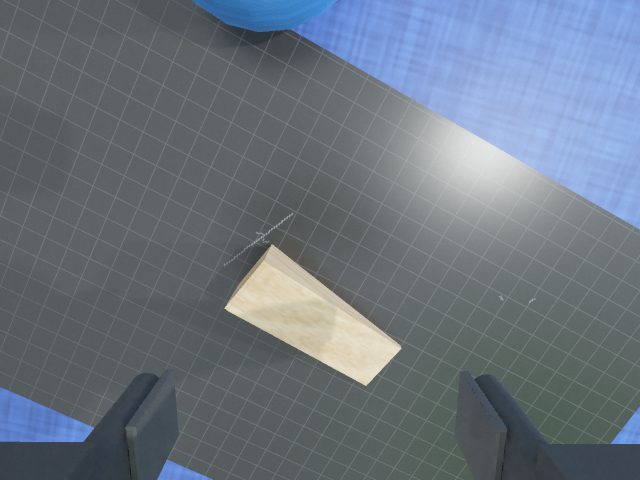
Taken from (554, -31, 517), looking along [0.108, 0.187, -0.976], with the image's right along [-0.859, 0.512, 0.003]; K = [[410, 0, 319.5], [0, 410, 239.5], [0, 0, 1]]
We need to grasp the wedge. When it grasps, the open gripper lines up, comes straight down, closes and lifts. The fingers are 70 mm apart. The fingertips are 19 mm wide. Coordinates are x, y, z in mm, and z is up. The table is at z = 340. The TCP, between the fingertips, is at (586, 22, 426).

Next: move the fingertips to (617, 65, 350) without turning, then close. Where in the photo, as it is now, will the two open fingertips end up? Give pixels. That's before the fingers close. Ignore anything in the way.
(231, 404) and (384, 405)

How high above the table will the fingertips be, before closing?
10 mm

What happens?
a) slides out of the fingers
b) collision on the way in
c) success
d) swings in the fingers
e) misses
e
